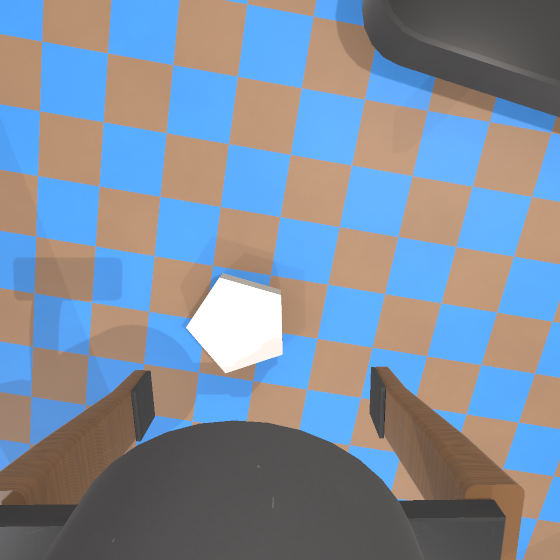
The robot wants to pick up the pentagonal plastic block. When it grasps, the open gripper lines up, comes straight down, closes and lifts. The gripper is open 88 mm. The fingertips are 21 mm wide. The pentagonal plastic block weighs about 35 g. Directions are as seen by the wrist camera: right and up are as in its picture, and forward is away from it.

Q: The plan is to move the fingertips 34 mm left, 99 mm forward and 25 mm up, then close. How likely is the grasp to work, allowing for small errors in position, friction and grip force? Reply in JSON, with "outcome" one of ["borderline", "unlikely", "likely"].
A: {"outcome": "borderline"}

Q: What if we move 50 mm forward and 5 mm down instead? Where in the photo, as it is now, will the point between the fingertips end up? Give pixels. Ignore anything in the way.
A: [265, 375]

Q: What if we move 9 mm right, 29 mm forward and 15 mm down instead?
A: [283, 405]

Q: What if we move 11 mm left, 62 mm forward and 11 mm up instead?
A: [247, 340]

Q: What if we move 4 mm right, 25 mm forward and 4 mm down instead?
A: [272, 386]

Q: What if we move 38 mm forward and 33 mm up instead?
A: [264, 304]

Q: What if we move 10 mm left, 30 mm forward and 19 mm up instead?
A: [244, 334]

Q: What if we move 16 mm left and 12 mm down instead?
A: [221, 421]

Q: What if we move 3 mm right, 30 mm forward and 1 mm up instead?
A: [270, 371]
